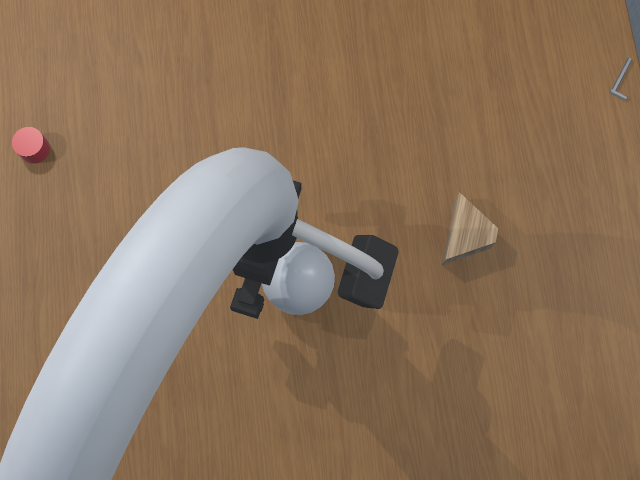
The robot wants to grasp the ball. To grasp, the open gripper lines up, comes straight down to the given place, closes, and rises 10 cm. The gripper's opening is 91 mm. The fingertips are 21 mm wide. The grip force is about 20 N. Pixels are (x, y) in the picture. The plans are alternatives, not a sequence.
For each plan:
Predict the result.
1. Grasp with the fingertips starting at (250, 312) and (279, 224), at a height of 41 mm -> It slips out as the fingers close.
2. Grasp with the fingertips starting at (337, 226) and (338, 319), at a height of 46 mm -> It slips out as the fingers close.
